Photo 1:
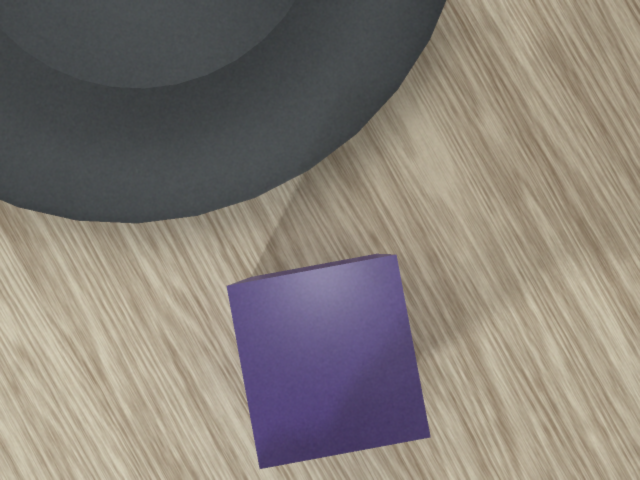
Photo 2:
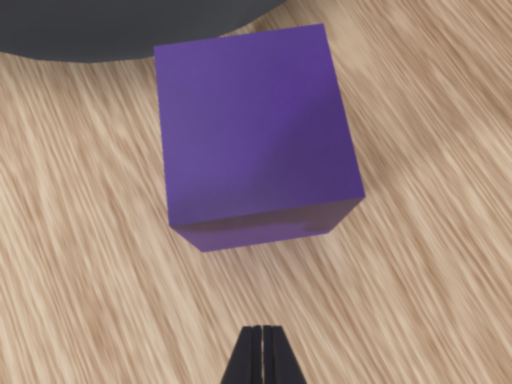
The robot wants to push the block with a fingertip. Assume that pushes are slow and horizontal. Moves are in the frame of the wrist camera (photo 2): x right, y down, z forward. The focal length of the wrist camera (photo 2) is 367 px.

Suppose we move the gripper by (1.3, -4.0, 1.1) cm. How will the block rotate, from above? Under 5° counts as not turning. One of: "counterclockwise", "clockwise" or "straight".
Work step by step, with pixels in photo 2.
The push goes from (262, 337) to (302, 195).
In photo 2, it goes mostly up.
The center of mass is at (254, 154). Projected to the push's height, it's at (253, 144).
The push's line passes right of the center of mass.
Pushing up, right of the center of mass, turns it counterclockwise.
Answer: counterclockwise
